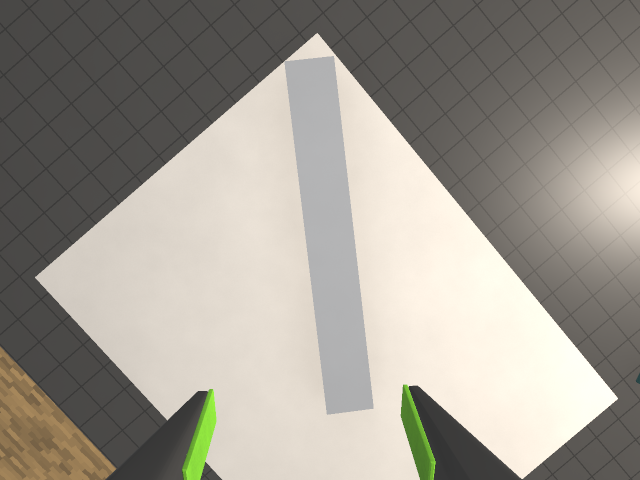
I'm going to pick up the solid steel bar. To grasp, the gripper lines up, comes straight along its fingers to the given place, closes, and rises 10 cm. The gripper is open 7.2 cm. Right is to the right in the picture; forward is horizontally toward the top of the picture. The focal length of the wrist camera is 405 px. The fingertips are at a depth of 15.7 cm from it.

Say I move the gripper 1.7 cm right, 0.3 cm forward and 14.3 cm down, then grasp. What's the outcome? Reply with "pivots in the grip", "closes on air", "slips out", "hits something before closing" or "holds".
pivots in the grip
